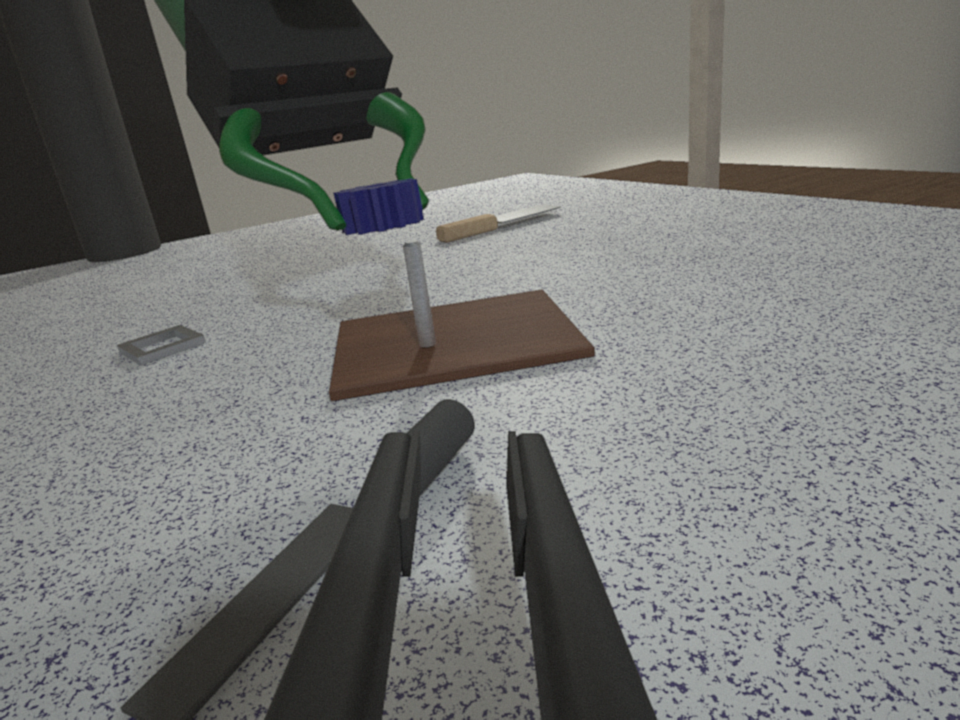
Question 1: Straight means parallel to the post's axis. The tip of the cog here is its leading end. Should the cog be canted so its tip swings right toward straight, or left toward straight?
Left

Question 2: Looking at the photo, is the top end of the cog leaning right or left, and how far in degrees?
Left, 2°

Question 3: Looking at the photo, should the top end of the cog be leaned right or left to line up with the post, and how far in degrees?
Right, 2°

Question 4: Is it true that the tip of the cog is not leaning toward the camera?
No

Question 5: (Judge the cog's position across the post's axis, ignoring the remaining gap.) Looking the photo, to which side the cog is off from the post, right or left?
Left

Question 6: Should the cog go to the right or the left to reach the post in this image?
The right

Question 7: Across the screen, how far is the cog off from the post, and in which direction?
11 mm to the left
